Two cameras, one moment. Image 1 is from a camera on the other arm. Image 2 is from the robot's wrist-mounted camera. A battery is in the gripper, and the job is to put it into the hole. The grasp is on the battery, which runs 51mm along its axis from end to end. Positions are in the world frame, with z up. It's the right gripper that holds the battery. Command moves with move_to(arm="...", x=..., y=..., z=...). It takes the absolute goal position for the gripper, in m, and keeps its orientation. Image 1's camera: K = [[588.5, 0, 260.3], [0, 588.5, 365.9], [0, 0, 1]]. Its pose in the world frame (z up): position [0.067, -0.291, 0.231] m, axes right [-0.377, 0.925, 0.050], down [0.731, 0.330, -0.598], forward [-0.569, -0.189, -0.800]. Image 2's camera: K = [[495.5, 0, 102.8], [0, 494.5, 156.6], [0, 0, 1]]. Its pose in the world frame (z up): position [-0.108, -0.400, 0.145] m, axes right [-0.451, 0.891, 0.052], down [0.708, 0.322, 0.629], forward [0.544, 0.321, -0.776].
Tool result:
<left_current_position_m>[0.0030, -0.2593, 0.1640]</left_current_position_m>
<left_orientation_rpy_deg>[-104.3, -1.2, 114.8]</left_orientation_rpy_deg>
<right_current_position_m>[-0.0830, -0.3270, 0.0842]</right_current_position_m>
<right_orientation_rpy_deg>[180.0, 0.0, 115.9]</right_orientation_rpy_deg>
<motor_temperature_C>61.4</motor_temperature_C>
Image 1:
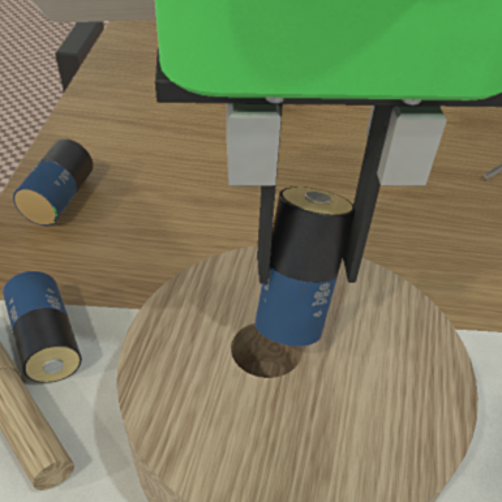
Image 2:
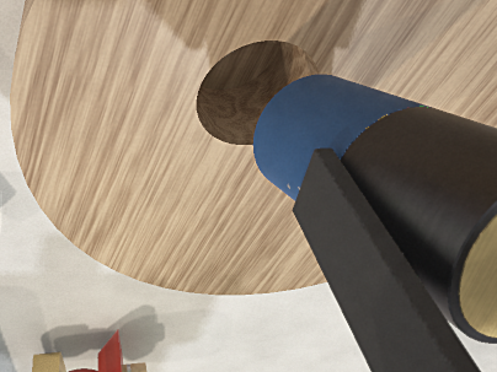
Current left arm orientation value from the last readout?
[-104.3, -1.2, 114.8]

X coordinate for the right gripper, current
-0.0830

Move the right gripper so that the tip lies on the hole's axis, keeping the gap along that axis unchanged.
move_to(arm="right", x=-0.0806, y=-0.3340, z=0.0842)
